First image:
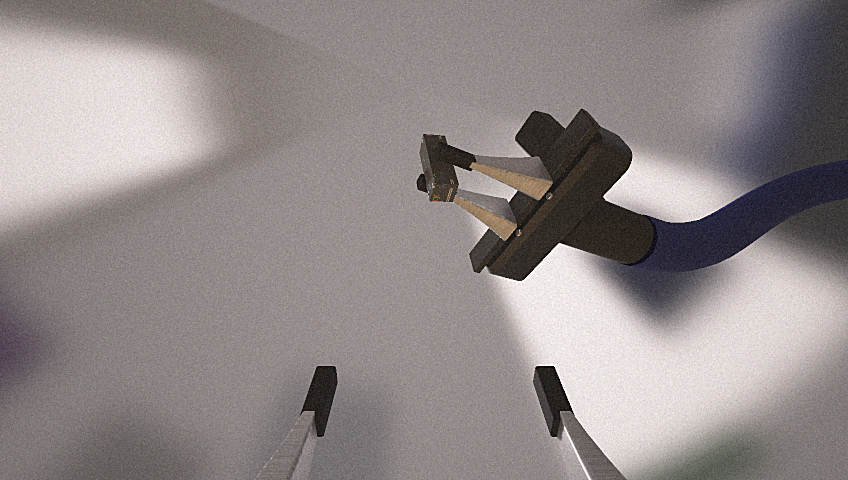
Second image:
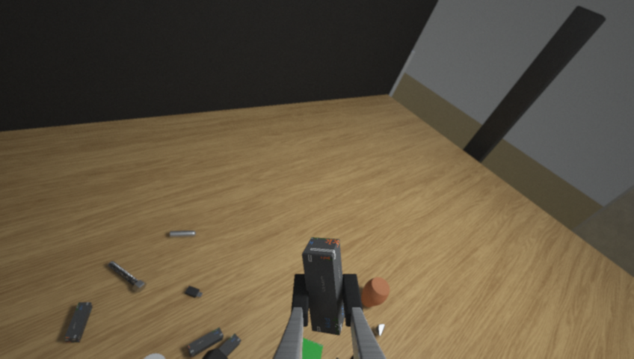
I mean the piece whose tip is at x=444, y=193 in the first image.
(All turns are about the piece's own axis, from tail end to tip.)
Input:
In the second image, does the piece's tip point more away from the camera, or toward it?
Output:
Away

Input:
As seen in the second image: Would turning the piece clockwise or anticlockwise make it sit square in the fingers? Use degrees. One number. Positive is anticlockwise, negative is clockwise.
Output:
17

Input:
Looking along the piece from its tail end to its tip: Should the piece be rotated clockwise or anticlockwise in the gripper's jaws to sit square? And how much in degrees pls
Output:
Anticlockwise, 17°

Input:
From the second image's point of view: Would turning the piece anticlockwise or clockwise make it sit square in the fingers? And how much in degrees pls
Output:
Anticlockwise, 17°

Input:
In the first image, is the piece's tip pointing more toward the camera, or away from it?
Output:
Toward
